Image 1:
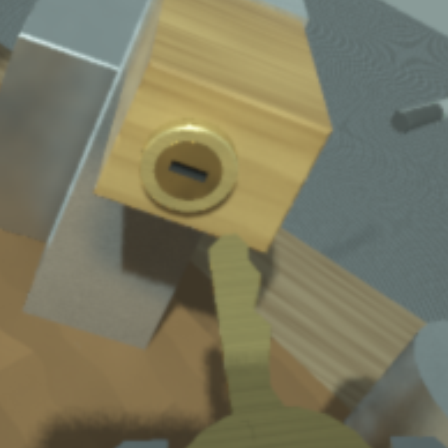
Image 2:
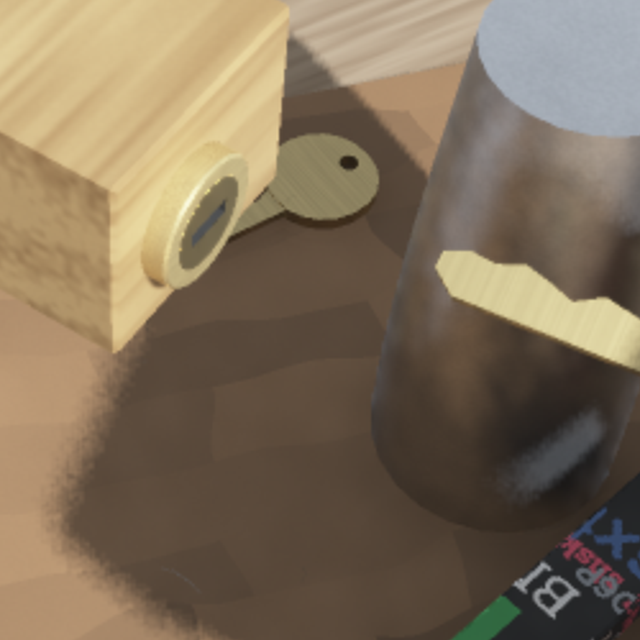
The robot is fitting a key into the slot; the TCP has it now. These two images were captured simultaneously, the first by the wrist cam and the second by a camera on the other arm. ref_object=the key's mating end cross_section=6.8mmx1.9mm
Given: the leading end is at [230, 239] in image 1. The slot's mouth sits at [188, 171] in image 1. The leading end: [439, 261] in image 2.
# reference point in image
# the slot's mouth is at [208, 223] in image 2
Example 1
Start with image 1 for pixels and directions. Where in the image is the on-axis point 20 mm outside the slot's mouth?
[183, 236]

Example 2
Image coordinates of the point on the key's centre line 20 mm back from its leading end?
[248, 339]

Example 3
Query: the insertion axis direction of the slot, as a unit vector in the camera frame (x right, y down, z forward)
[-0.04, -0.36, 0.93]

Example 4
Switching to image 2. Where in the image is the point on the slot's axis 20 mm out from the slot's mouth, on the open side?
[348, 297]

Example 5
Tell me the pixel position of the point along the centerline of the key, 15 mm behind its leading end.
[562, 310]

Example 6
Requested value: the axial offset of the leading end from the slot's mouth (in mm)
28.5

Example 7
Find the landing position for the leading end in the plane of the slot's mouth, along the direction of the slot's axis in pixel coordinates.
[232, 154]

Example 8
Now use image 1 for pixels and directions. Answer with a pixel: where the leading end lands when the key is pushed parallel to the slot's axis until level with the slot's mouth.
[228, 144]

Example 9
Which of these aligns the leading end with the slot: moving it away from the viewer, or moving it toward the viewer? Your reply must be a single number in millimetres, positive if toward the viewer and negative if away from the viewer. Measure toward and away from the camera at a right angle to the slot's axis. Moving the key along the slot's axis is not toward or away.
-5.9

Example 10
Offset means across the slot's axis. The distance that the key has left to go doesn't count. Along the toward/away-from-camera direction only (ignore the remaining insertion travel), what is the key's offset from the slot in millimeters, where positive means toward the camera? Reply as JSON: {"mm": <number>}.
{"mm": 5.9}

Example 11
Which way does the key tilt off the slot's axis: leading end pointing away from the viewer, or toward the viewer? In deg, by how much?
1° toward

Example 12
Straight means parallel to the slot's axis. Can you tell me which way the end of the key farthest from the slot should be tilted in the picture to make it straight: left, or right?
Left

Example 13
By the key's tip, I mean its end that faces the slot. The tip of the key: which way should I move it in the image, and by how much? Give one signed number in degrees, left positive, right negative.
-6°

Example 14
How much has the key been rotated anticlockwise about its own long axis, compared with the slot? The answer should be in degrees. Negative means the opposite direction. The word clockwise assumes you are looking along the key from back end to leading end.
24

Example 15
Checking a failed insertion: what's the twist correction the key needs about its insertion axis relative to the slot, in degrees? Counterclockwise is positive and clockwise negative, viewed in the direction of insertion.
-24°

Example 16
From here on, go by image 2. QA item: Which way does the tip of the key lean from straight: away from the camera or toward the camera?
The tip leans 3° toward the camera.
